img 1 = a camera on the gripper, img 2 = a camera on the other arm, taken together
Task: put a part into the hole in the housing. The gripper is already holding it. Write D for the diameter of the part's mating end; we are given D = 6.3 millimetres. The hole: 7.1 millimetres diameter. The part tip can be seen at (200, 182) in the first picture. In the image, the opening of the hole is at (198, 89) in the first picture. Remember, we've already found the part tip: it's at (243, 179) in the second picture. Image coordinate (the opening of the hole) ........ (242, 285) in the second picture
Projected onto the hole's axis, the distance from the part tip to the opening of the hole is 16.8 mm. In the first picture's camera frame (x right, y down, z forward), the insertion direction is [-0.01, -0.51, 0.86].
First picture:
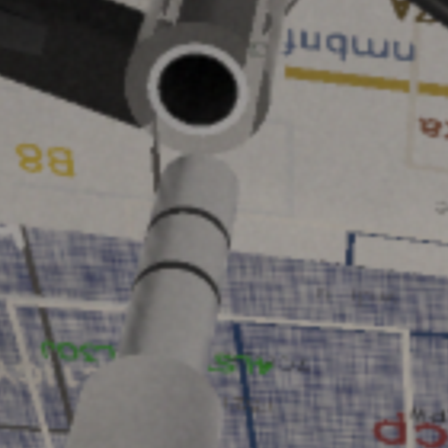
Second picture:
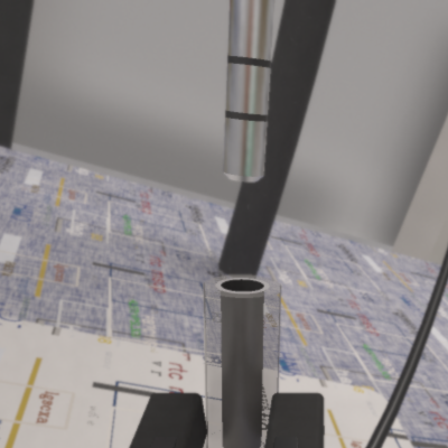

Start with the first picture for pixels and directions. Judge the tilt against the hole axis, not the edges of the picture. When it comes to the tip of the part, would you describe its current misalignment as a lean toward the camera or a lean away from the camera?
Toward
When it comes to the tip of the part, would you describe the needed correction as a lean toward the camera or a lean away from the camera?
Away
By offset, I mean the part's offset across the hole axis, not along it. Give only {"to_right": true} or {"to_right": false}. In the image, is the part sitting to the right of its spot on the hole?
{"to_right": true}
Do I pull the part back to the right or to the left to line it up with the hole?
left
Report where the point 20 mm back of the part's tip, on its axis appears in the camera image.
(169, 325)
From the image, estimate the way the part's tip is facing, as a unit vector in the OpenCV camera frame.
[-0.01, -0.55, 0.83]
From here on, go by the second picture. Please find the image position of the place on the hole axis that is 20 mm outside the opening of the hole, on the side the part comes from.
(243, 159)
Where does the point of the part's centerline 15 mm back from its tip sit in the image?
(248, 76)
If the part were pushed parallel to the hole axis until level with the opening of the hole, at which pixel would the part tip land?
(242, 282)
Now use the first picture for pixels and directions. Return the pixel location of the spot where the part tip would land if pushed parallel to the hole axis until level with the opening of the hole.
(220, 94)
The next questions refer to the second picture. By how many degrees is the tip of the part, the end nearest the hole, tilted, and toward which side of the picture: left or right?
3° to the left
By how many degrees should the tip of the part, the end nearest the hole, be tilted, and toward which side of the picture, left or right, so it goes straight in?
3° to the right
